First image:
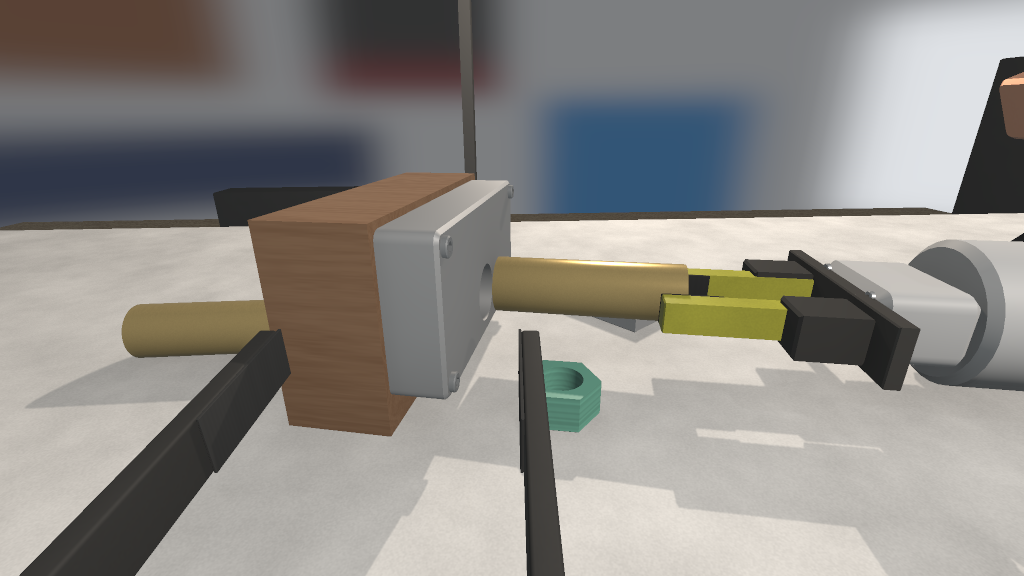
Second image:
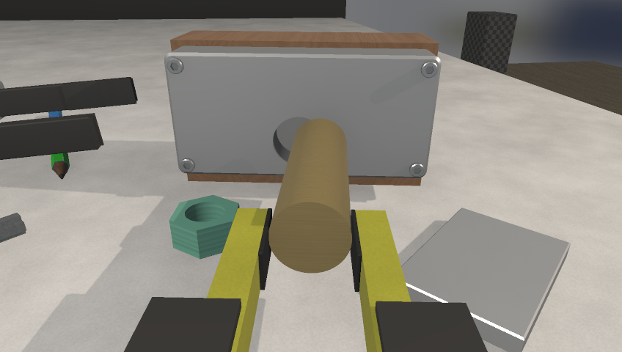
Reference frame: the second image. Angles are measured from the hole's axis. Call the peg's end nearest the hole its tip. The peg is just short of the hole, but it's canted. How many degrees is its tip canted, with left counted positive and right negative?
-2°
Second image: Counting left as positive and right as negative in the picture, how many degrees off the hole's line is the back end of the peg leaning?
2°
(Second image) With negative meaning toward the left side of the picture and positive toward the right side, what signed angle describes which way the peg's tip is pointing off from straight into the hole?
+2°
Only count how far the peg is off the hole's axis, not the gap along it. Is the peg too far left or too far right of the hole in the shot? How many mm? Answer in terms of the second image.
Right, 10 mm
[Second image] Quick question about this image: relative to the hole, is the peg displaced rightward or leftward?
It's displaced rightward.
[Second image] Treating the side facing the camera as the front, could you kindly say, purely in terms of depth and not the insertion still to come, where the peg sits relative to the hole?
In front of it
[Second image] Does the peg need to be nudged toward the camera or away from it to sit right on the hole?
Away from it
